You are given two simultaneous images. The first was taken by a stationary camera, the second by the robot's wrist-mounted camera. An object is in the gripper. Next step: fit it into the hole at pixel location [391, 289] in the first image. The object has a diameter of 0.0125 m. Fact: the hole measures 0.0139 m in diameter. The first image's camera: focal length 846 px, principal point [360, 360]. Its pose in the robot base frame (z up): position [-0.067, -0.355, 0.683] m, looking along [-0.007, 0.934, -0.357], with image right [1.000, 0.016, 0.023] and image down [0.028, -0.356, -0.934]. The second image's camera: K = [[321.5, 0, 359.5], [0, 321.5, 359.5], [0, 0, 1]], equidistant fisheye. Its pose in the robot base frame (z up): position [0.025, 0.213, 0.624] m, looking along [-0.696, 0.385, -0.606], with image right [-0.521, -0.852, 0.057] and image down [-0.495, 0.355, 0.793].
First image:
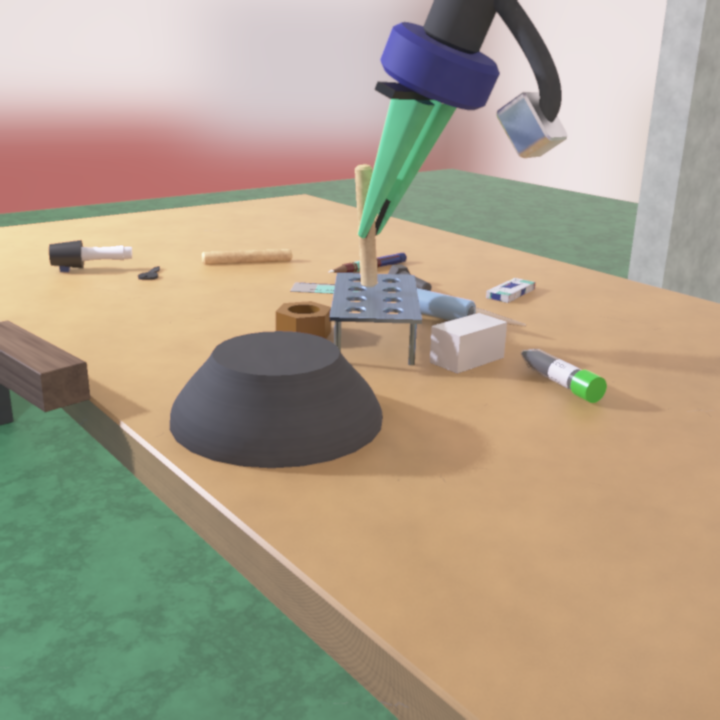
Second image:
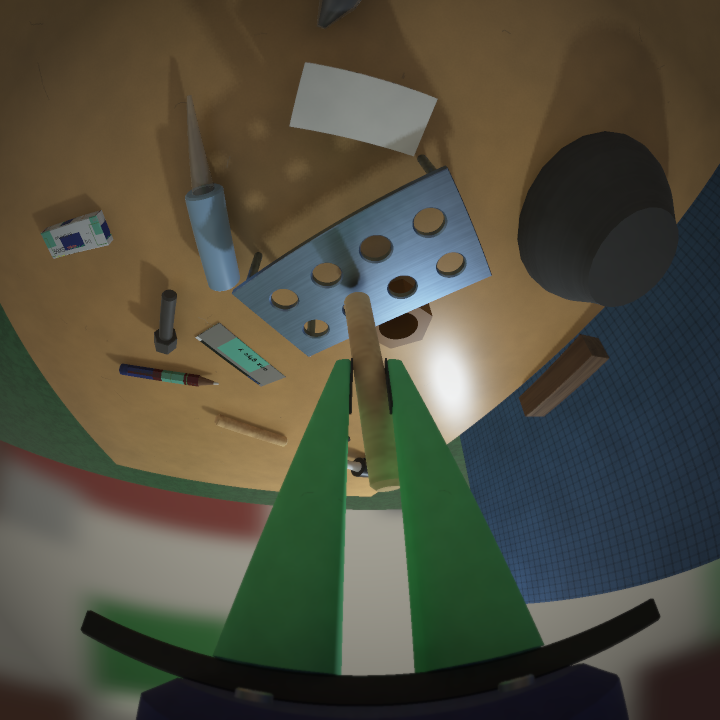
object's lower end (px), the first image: [369, 285]
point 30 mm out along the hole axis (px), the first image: [393, 251]
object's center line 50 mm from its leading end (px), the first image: [366, 220]
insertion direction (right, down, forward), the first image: [-0.02, 0.93, 0.36]
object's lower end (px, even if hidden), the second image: [356, 298]
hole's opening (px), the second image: [326, 275]
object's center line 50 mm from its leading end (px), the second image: [372, 388]
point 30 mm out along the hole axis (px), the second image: [325, 321]
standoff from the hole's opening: 4.2 mm
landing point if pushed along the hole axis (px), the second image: [356, 292]
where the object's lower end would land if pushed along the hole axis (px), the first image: [369, 291]
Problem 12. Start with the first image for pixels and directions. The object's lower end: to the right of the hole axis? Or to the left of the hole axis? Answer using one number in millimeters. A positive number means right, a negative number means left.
-16.7
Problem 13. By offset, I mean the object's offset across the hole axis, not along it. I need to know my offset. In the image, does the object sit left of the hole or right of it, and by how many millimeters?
Left of it, 16.7 mm
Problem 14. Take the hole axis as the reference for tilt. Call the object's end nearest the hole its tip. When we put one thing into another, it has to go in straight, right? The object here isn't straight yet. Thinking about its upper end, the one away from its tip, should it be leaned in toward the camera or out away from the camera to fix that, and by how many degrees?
Out away from the camera, 2 degrees.
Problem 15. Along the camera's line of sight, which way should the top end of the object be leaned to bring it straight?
Away from the camera
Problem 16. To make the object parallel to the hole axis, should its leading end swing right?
no
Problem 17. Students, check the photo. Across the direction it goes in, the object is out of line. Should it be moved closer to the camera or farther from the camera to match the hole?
Farther
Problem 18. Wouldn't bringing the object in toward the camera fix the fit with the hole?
No
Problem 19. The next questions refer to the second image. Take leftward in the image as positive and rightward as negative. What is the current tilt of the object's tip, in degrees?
4°
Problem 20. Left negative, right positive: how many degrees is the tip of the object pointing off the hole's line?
-4°
